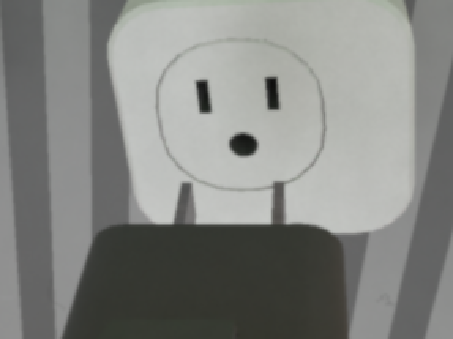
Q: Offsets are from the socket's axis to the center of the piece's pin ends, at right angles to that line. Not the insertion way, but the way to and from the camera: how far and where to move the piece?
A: 5.5 mm farther from the camera
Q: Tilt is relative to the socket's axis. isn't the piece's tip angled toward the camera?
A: yes
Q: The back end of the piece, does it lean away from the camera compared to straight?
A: Yes
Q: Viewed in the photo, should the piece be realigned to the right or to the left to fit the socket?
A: Left
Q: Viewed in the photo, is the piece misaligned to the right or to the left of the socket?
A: Right
